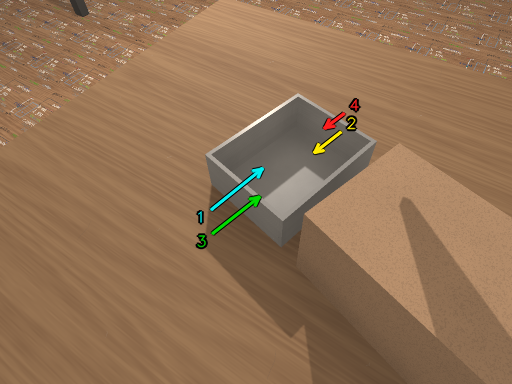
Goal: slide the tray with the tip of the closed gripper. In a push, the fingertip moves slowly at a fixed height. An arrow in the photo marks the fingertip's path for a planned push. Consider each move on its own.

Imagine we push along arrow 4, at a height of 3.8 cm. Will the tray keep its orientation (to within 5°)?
Yes.

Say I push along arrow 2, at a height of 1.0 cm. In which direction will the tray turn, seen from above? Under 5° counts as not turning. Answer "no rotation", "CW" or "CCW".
no rotation

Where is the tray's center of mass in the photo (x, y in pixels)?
[289, 167]

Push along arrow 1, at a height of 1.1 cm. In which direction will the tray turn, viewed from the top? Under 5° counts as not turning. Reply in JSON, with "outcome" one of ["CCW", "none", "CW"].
{"outcome": "CW"}
